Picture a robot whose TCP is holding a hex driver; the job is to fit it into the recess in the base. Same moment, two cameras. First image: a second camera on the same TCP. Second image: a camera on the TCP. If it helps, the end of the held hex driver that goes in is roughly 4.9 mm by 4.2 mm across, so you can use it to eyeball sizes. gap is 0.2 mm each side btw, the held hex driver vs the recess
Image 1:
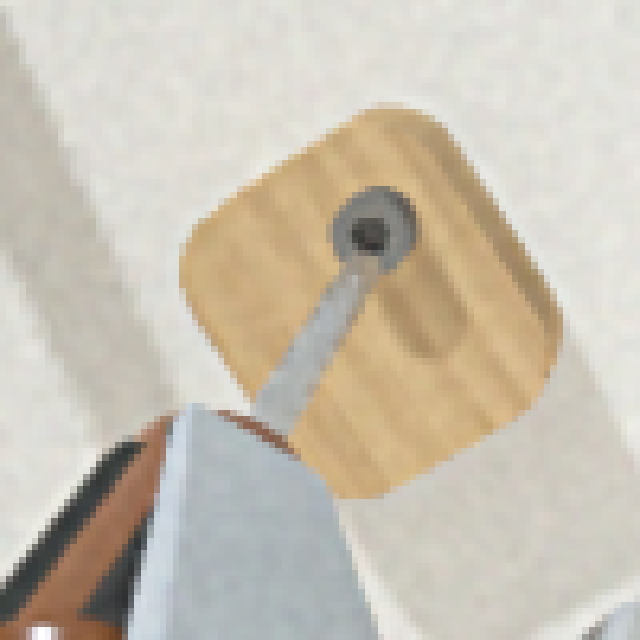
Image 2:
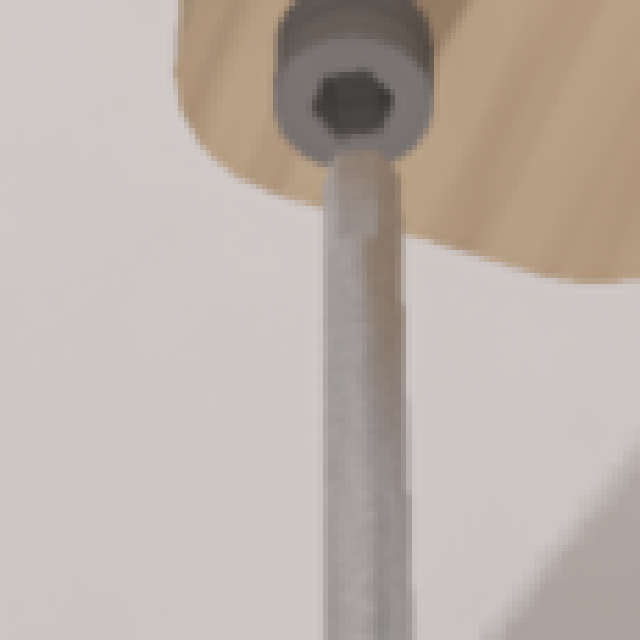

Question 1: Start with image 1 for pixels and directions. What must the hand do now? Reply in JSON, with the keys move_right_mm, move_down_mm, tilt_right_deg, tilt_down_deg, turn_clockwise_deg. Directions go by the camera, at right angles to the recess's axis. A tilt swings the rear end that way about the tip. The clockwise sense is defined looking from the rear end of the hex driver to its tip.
{"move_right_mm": -1.3, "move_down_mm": -1.6, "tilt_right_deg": -2, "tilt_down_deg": -2, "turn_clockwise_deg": -2}
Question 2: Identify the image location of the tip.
(362, 269)
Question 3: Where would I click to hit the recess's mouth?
(369, 236)
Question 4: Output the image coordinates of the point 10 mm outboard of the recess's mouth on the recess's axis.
(353, 255)
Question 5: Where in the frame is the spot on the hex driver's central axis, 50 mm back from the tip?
(277, 408)
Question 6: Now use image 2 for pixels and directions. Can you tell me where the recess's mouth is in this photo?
(353, 105)
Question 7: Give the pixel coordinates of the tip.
(361, 178)
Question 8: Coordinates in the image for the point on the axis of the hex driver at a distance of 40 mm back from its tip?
(367, 580)
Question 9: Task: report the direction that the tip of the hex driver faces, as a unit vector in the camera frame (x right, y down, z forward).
[-0.02, -0.64, 0.77]
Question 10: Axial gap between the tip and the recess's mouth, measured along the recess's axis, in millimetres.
10.7 mm
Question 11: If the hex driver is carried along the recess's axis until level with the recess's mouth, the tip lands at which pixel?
(362, 79)
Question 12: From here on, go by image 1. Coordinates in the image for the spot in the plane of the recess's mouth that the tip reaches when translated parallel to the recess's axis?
(379, 249)
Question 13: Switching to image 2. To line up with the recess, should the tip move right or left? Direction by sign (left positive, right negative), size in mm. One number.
0.5
